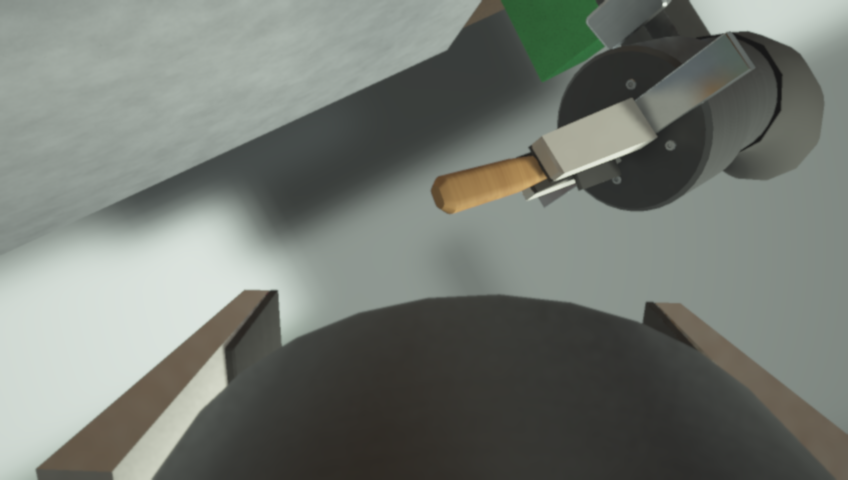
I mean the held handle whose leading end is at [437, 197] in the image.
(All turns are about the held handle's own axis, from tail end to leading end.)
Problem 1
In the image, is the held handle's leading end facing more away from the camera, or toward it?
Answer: Toward
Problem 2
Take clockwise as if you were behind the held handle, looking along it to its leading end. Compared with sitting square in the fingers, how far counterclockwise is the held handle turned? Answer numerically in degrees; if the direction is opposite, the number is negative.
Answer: +11
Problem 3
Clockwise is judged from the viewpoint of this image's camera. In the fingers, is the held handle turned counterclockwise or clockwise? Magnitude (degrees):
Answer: Clockwise, 11 deg
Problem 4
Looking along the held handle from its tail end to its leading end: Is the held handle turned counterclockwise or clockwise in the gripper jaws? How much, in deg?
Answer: Counterclockwise, 11 deg
